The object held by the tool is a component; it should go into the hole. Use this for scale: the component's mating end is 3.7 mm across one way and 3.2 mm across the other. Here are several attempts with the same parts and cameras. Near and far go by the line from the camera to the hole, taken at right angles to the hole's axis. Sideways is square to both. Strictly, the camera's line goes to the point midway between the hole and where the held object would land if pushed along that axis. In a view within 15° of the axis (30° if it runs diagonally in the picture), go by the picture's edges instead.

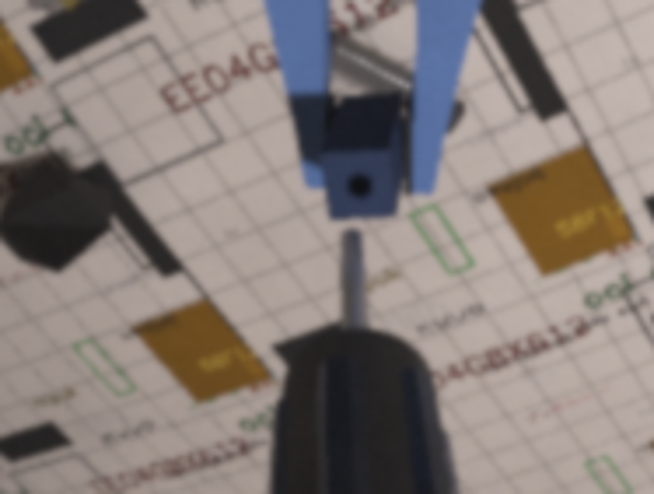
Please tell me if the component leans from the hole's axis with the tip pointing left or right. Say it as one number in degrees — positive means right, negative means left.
-7
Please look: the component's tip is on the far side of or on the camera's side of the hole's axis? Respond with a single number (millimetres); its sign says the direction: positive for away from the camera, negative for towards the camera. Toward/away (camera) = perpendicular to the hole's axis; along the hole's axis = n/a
3

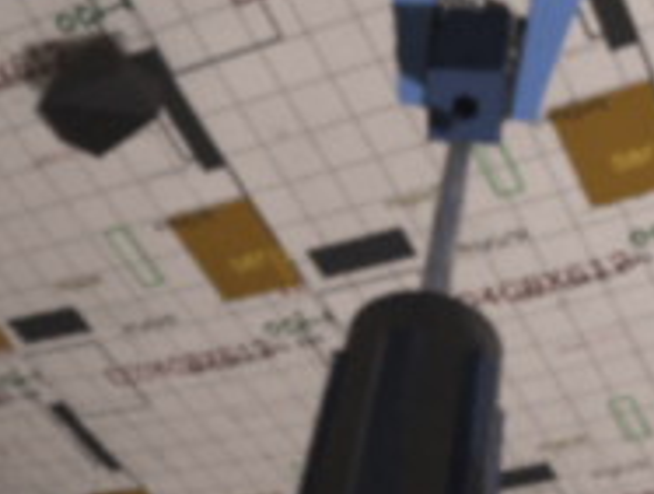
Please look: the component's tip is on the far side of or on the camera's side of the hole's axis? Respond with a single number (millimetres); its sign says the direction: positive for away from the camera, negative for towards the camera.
4

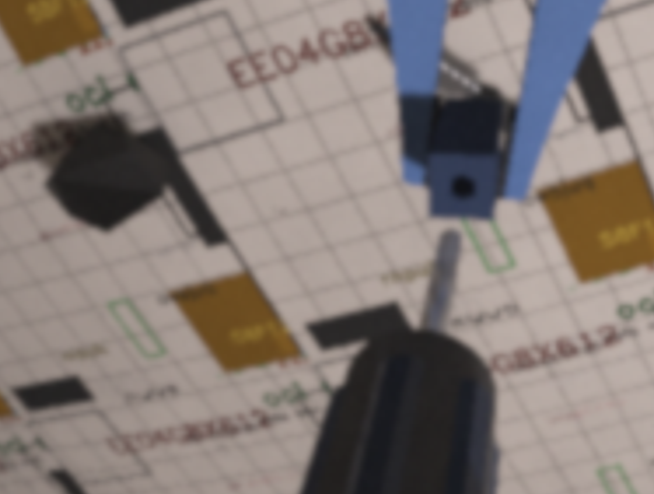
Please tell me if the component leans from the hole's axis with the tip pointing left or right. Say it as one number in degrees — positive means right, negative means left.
0
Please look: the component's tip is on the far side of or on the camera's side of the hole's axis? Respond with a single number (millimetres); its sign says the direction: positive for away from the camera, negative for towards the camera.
0

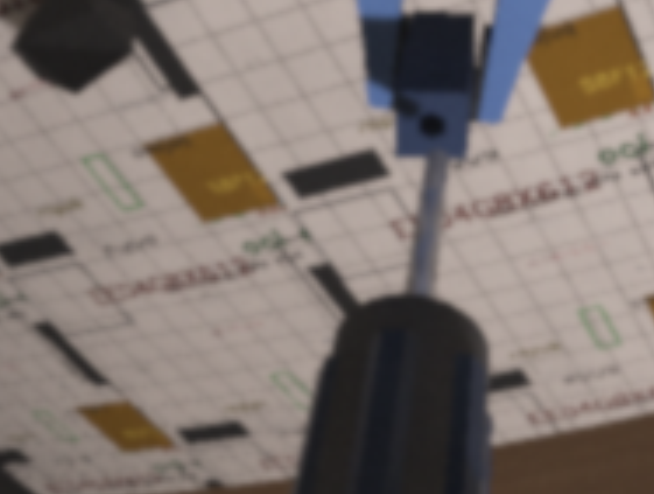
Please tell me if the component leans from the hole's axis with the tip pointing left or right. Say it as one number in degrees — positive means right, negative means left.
0

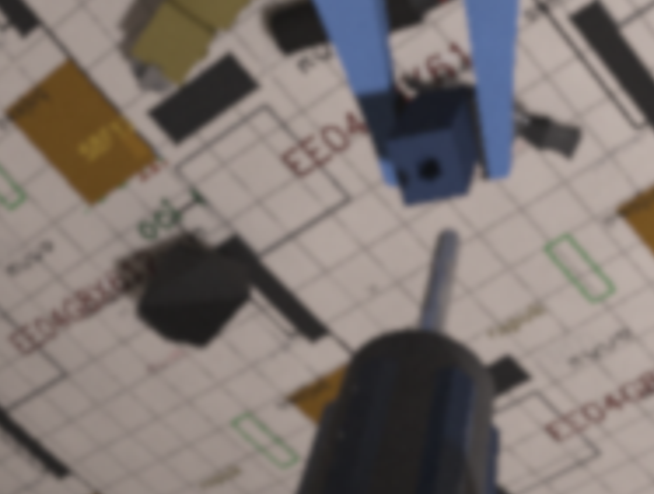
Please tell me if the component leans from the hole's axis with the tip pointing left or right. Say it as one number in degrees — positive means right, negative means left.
-3
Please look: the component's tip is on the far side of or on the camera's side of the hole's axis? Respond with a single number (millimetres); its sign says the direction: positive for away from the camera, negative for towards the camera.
3

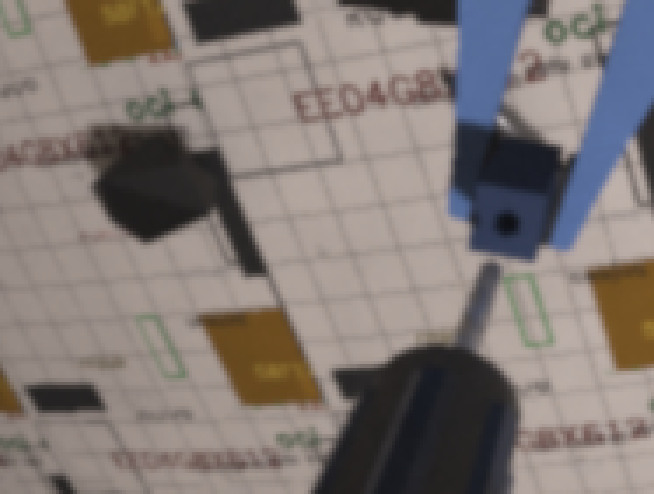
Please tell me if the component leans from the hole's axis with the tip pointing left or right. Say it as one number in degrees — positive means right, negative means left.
-2
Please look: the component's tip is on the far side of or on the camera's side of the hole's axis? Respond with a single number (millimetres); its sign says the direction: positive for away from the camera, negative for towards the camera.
4
